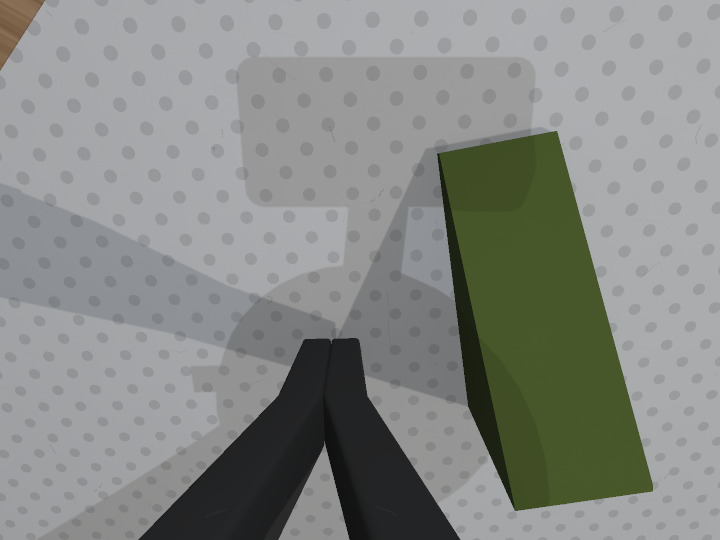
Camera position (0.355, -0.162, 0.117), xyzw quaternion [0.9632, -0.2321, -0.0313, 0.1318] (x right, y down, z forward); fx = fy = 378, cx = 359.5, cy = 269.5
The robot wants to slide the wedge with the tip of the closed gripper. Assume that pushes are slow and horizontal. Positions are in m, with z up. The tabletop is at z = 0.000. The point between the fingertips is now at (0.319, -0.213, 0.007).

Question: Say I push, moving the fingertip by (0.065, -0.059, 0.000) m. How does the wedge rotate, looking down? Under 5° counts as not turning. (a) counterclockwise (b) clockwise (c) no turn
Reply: a

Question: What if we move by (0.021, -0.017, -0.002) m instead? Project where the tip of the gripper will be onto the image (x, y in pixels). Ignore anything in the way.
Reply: (412, 373)

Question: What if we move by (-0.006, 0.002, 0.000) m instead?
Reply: (312, 365)
